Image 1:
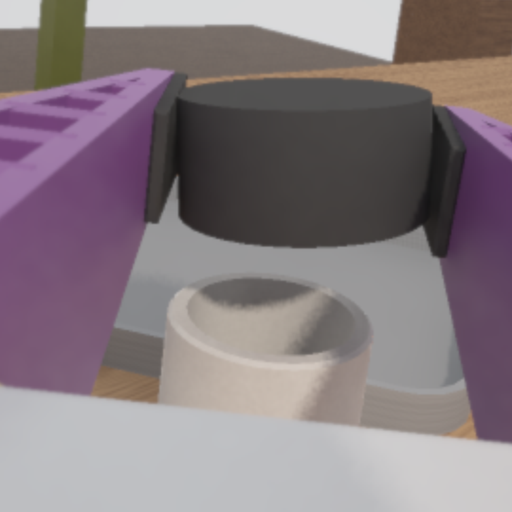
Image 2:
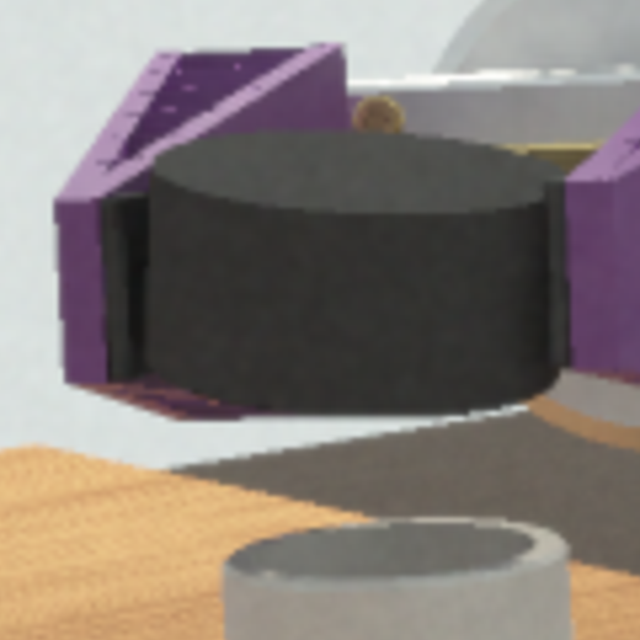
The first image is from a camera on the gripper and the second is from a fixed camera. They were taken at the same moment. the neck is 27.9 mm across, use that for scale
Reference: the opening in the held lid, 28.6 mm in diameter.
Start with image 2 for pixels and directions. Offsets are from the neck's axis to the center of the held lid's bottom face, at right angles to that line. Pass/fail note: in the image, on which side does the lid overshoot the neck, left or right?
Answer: Left
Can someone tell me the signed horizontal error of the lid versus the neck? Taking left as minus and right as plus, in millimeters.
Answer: -2 mm
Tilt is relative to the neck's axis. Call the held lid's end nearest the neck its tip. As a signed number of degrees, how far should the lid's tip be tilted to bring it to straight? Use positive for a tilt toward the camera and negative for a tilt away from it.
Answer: +6.1°
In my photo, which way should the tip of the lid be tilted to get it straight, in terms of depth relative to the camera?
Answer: Toward the camera
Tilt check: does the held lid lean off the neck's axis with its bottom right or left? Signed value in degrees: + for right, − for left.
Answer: -5.8
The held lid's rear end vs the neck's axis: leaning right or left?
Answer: Right
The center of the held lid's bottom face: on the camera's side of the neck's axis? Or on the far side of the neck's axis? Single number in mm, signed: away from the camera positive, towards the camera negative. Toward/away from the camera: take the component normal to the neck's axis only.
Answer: +1
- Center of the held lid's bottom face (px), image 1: (303, 211)
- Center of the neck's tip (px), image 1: (271, 313)
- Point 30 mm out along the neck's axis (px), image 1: (299, 98)
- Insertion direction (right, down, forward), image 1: [-0.13, 0.97, 0.21]
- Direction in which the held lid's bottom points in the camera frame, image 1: [0.00, 0.99, 0.13]
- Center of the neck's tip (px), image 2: (393, 549)
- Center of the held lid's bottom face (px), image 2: (352, 366)
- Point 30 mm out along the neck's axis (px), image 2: (371, 176)
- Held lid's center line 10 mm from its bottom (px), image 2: (357, 243)
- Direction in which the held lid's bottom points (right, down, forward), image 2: [-0.04, 0.96, 0.27]
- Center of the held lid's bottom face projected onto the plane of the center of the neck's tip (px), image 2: (363, 550)
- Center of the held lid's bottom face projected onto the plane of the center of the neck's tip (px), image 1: (289, 315)
